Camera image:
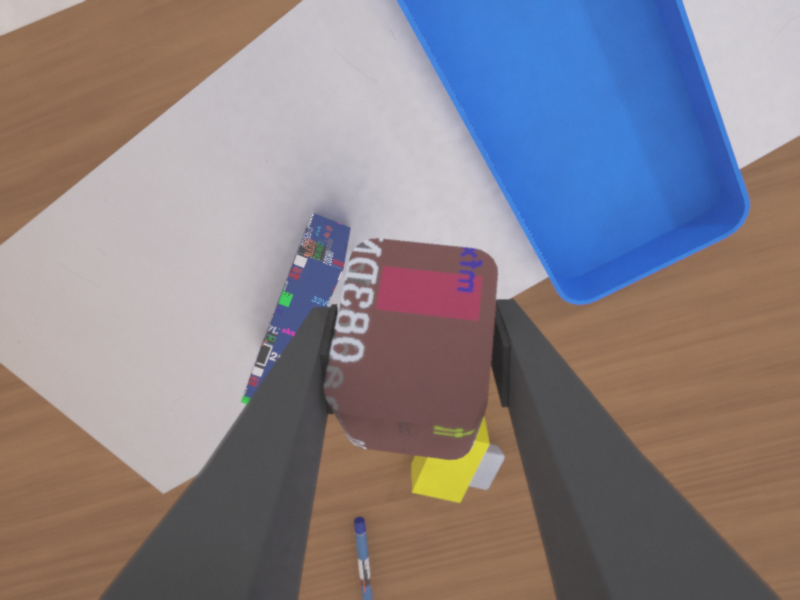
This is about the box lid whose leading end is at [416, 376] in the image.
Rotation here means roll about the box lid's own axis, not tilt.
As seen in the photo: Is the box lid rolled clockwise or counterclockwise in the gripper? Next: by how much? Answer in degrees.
Clockwise, 10°
